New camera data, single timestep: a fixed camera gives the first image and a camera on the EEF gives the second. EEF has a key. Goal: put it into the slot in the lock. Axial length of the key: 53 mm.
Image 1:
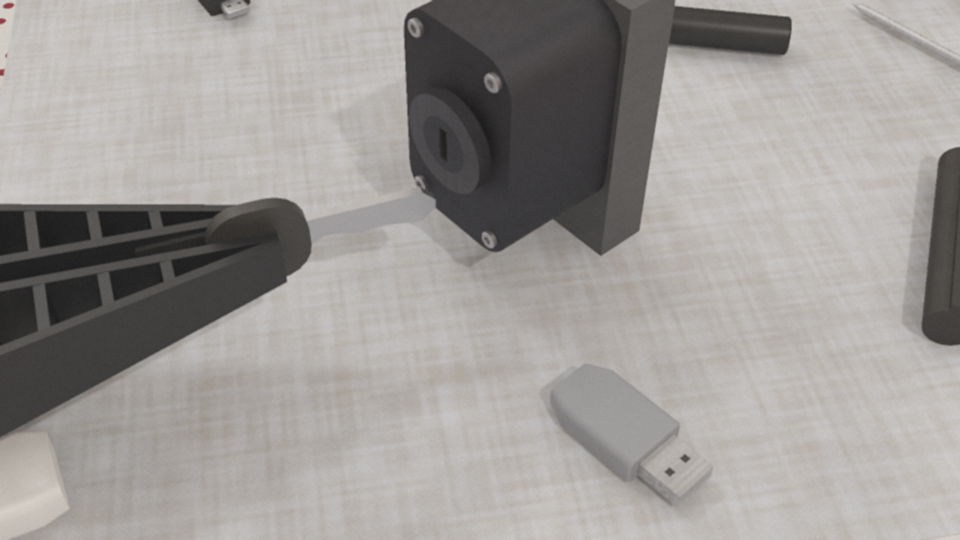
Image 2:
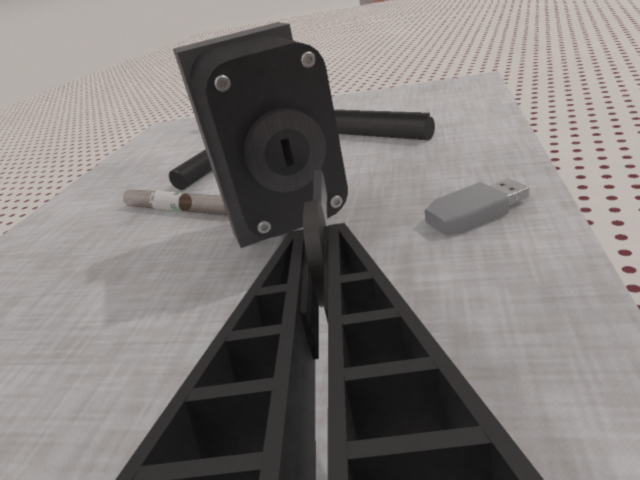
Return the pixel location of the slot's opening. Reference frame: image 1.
[443, 144]
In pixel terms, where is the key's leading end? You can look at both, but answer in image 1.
[434, 200]
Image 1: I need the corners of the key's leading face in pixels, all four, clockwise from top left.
[432, 193], [435, 199], [435, 207], [432, 201]
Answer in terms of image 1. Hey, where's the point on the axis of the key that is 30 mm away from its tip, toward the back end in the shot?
[309, 230]
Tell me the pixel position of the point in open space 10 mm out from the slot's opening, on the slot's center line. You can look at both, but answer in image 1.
[410, 163]
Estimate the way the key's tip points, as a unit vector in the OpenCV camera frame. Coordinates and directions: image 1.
[0.94, -0.25, 0.23]
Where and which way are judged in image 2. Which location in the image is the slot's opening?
[287, 152]
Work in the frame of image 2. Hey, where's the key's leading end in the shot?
[320, 179]
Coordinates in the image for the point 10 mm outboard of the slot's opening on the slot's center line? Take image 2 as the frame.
[297, 161]
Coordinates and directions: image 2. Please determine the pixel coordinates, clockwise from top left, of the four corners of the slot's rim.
[280, 140], [288, 137], [294, 165], [286, 167]
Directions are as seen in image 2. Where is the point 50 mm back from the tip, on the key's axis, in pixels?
[320, 273]
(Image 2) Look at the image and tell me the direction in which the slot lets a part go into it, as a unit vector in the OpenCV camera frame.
[-0.36, -0.42, 0.84]
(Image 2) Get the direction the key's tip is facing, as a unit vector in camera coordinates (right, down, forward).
[0.00, -0.52, 0.85]
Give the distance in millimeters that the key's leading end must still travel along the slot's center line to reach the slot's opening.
8 mm
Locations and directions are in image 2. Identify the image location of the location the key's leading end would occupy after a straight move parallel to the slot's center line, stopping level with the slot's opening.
[311, 171]
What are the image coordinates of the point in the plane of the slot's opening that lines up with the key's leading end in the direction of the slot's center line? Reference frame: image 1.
[460, 185]
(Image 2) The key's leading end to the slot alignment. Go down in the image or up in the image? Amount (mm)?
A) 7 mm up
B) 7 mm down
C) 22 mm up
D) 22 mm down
A
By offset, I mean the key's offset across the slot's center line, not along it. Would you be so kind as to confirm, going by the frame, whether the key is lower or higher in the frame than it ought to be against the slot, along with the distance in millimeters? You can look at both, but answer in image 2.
Lower, 7 mm
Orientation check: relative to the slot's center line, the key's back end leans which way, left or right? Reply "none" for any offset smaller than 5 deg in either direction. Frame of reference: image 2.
left
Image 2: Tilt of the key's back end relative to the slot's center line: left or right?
left
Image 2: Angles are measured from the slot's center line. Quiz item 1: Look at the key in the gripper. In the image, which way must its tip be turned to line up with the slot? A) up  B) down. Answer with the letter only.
B
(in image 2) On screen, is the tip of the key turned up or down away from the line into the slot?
up
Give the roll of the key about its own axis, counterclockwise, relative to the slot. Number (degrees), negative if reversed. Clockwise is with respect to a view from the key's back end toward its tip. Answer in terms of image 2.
-0.1
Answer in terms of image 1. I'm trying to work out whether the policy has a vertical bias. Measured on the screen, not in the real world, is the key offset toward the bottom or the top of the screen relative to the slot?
Bottom
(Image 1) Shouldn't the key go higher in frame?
Yes
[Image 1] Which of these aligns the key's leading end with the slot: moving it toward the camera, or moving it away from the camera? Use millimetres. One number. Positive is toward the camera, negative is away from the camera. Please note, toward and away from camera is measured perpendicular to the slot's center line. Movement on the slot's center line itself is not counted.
2
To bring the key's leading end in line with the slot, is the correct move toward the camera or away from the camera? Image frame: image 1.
toward
